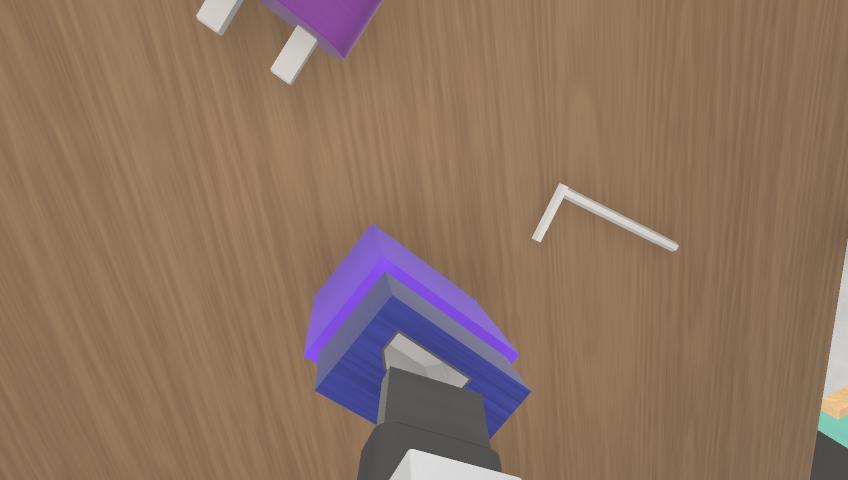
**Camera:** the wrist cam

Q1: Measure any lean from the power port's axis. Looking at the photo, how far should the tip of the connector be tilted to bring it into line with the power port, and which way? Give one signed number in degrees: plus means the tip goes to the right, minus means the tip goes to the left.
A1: -14°

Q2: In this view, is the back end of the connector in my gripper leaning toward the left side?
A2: Yes

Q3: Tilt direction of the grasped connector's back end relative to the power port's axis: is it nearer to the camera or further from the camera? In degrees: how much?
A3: 10° further

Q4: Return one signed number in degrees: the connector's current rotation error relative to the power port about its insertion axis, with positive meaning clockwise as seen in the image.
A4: -18

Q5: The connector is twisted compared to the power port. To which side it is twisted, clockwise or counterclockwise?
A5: Counterclockwise

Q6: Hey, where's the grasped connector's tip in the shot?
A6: [429, 391]

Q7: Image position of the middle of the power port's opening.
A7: [423, 370]

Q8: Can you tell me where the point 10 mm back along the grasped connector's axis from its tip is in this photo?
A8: [430, 432]

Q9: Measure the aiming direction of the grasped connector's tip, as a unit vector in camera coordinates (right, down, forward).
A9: [0.00, -0.47, 0.88]

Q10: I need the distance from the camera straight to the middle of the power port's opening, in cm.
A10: 9.9 cm

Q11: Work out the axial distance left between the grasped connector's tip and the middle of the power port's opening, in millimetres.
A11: 7.7

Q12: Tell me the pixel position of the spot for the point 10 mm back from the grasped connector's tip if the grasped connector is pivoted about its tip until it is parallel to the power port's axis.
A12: [439, 422]

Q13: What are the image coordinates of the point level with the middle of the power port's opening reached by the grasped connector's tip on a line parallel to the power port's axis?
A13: [423, 372]
